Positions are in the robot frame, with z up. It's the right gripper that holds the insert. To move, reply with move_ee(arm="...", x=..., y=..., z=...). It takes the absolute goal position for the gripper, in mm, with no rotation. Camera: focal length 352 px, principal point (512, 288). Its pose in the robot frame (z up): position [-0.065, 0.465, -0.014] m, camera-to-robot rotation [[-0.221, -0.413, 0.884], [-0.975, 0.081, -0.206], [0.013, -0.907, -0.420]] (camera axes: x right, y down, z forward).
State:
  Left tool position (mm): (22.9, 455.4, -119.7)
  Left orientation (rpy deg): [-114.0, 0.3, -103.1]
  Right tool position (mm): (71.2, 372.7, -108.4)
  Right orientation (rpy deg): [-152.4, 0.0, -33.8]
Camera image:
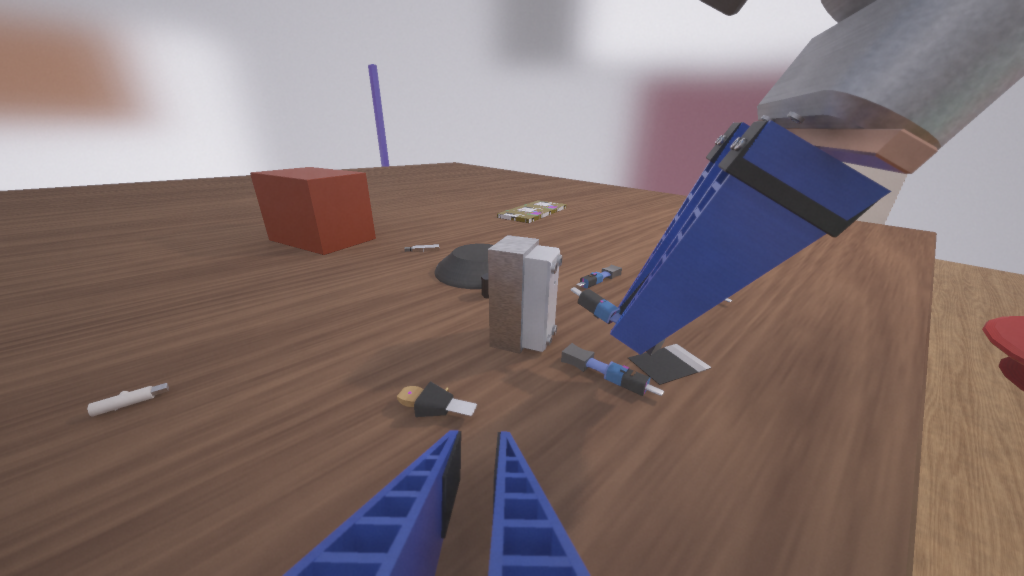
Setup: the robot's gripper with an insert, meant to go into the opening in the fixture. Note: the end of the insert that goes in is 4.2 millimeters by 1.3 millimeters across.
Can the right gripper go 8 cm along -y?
move_ee(arm="right", x=71.2, y=292.7, z=-108.4)
